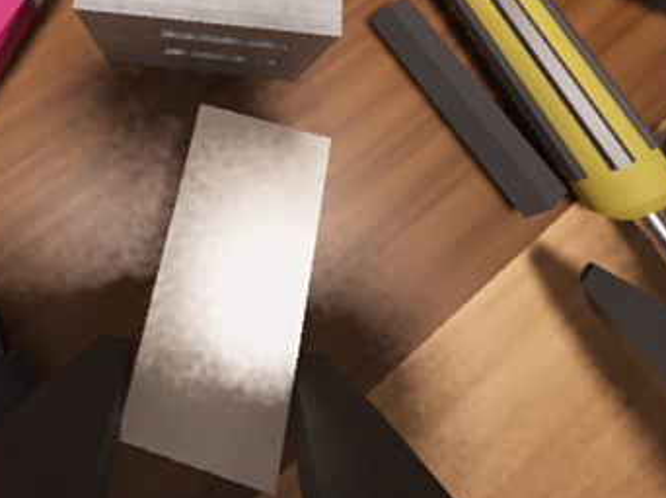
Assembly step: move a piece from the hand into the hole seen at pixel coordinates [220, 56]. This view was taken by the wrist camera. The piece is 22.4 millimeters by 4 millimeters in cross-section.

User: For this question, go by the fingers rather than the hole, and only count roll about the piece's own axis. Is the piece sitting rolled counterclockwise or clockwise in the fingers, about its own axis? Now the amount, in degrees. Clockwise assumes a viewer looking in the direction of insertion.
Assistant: 0°
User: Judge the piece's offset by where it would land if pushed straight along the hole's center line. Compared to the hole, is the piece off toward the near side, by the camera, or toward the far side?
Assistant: Toward the near side, 10.5 mm.
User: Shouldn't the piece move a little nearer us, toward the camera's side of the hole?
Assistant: No
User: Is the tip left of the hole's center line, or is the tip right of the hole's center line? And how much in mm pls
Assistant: Right, 8.9 mm
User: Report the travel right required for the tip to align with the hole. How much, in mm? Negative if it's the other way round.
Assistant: -8.9
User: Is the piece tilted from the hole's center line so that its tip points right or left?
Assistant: Right
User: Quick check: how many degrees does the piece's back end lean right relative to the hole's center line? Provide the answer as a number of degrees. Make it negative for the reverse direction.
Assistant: -9
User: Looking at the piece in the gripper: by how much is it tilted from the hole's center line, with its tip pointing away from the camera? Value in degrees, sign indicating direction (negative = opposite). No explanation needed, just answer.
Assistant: 1
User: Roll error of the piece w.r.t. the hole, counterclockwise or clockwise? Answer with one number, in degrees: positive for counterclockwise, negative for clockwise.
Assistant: 3
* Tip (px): (263,121)
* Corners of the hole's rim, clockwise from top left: (163,47), (279,60), (275,65), (164,52)
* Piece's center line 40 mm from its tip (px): (207,397)
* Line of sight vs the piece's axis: 82°
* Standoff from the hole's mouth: 13.0 mm
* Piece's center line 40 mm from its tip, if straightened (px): (248,406)
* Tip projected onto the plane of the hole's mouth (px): (268,48)
